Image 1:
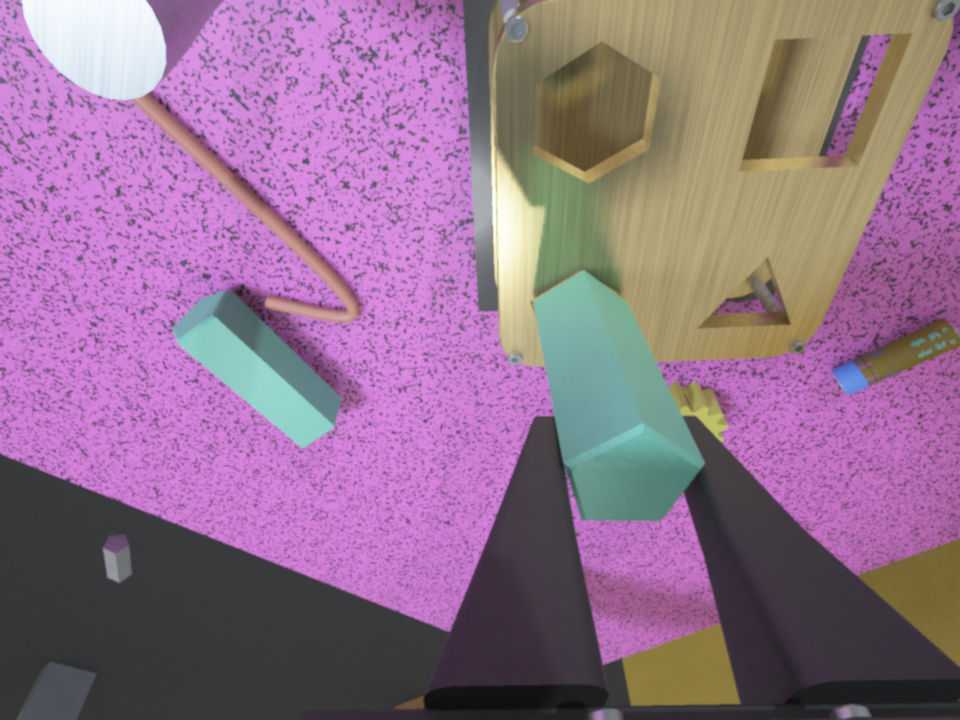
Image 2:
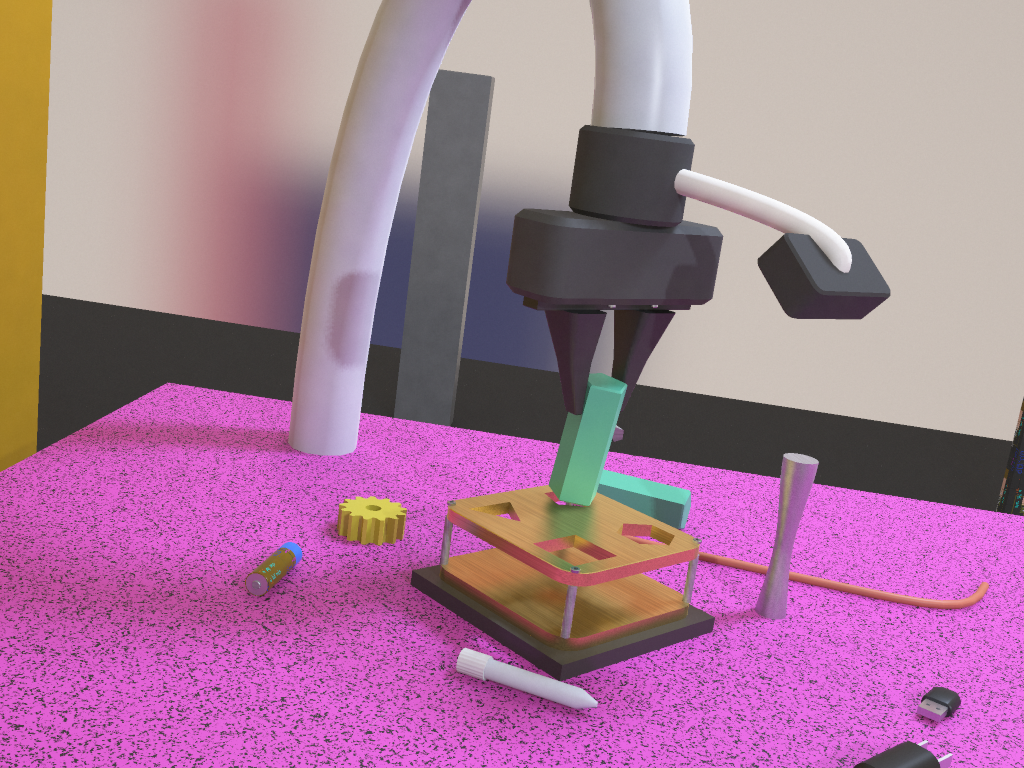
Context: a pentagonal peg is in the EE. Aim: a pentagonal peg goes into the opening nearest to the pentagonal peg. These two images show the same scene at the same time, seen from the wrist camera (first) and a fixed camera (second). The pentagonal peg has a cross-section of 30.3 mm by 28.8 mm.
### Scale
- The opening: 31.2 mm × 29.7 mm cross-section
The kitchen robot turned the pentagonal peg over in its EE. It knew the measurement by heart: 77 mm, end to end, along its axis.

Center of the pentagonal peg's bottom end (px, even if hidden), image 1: (577, 313)
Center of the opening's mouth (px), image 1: (576, 312)
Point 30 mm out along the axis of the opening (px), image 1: (591, 374)
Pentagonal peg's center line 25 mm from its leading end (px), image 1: (590, 354)
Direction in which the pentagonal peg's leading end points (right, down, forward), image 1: [-0.01, -0.55, 0.84]
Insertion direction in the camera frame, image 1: [-0.02, -0.67, 0.74]
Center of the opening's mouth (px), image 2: (570, 498)
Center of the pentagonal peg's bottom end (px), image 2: (572, 495)
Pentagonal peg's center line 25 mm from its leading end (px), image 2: (582, 458)
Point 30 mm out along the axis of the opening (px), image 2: (577, 451)
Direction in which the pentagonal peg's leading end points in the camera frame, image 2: [-0.23, 0.91, 0.33]
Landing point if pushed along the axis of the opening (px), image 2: (571, 498)
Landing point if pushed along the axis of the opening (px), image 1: (576, 309)

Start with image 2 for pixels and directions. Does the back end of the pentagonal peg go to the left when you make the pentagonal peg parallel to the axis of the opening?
Yes

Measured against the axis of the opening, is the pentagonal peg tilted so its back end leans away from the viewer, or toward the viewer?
Toward

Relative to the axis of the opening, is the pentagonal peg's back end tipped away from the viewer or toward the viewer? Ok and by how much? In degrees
Toward, 6 degrees

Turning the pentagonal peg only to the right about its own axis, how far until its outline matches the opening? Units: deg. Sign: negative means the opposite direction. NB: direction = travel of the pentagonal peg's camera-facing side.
+3

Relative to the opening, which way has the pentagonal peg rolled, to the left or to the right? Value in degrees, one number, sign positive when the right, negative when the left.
-3

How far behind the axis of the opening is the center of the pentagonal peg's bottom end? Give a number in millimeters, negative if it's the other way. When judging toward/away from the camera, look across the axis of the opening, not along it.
-0.8

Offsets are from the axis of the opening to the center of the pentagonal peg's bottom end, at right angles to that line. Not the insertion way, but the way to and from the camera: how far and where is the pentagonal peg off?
0.8 mm too close to the camera

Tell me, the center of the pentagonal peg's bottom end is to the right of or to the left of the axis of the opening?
Right

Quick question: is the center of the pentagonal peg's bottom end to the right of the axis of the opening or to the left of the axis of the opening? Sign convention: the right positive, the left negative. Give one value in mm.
+1.0

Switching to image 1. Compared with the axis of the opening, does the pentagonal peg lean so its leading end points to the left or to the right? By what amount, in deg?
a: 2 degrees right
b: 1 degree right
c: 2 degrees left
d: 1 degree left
c

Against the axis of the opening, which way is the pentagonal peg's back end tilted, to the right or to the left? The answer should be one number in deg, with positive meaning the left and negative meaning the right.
-2

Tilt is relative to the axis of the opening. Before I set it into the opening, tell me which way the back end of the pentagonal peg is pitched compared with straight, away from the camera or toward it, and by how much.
Toward the camera by 9°

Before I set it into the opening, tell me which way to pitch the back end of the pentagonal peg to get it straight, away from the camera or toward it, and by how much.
Away from the camera by 9°
